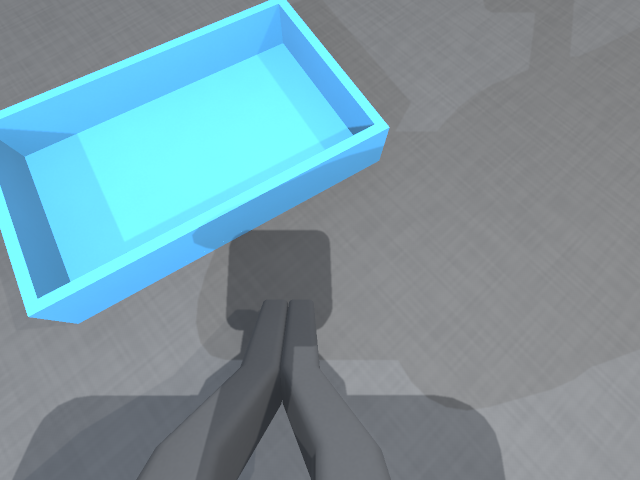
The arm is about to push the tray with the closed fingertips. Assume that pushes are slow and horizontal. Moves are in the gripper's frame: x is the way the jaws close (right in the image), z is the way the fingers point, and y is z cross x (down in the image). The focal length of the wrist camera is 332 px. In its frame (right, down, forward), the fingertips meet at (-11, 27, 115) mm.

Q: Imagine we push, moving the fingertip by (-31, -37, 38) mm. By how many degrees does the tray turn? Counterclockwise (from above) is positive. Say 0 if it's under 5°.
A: 0

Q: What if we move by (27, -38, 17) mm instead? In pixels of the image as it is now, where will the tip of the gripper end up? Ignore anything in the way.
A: (369, 197)
